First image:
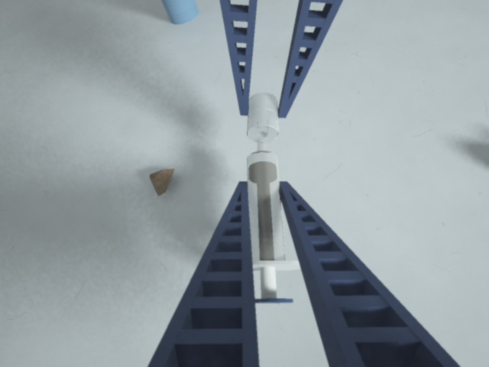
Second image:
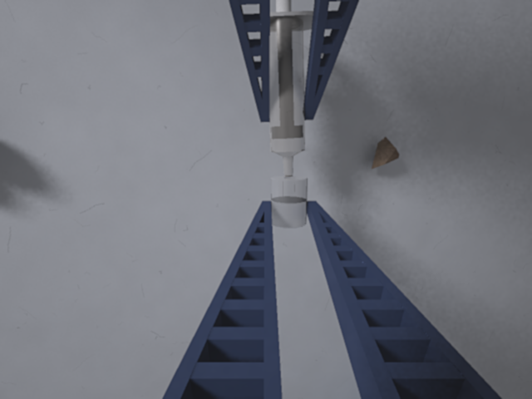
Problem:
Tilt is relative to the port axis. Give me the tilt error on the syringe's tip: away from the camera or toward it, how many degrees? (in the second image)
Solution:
Away from the camera, 3°
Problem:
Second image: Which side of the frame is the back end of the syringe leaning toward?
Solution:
Left
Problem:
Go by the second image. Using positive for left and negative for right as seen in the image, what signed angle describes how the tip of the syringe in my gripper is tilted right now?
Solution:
-3°
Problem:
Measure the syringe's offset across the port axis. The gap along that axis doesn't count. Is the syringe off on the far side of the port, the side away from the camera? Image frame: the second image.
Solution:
Yes
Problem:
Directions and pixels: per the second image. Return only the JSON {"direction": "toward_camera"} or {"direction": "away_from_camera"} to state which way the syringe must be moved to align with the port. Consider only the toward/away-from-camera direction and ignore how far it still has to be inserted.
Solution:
{"direction": "toward_camera"}
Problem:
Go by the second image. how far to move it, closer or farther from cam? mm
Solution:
closer, 6 mm
